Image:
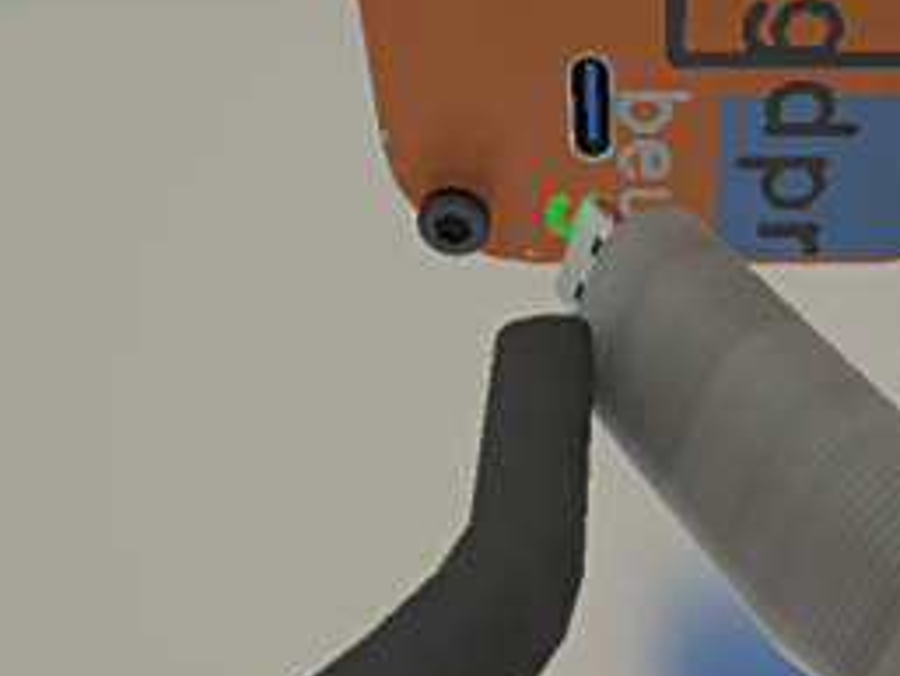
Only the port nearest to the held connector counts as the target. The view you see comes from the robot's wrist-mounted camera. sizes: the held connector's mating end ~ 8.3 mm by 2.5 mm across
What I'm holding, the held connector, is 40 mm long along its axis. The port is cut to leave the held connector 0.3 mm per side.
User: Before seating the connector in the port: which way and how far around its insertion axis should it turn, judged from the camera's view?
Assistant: counterclockwise 23°
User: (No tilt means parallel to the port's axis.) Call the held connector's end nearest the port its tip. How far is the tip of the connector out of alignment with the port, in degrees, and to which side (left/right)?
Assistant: 30 degrees, left
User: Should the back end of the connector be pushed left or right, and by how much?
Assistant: Left, 30°
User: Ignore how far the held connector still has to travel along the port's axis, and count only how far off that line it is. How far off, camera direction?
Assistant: 1.7 mm too far from the camera.
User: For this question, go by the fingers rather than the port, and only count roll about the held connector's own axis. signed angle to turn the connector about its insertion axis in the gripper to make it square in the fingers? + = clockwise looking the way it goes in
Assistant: -24°
